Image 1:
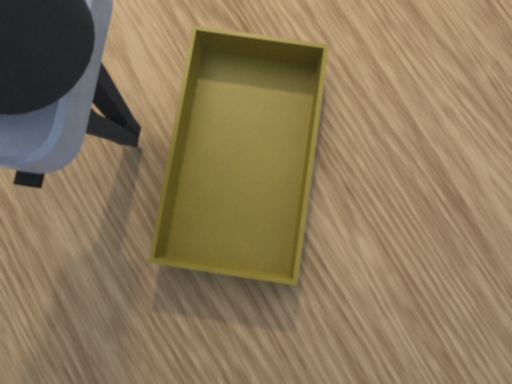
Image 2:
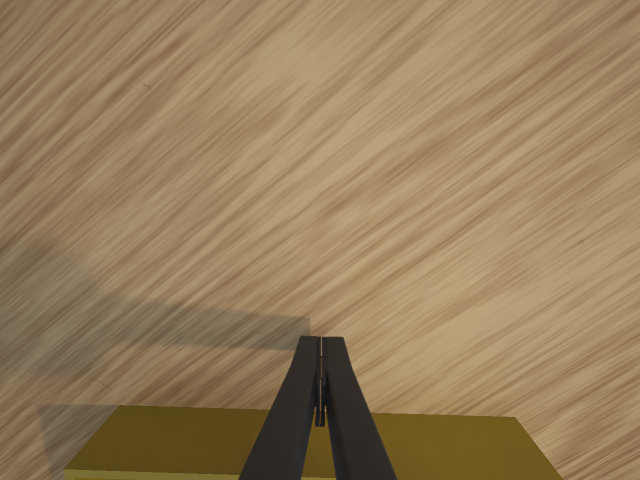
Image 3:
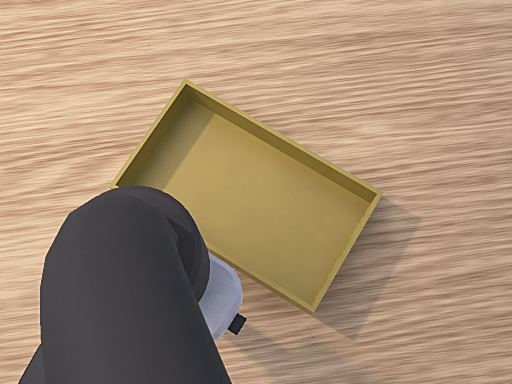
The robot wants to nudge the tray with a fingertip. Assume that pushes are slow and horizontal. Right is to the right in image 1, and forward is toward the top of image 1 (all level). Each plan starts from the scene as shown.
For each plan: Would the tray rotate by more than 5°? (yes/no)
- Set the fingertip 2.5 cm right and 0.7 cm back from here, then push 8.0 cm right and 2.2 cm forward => yes
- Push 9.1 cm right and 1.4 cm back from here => no
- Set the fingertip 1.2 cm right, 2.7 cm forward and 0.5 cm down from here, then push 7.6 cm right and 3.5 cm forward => yes
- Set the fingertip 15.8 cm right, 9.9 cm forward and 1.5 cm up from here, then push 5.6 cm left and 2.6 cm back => yes
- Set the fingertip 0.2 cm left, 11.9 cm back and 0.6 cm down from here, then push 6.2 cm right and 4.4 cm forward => yes
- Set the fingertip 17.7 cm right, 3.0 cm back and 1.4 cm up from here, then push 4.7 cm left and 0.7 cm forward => no
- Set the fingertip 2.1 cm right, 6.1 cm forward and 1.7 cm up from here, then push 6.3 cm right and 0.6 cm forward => yes
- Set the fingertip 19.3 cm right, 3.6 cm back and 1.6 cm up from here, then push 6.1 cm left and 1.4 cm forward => no
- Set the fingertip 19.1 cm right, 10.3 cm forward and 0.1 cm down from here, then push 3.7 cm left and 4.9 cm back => no
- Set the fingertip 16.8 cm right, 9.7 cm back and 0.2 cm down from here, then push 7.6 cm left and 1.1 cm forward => yes
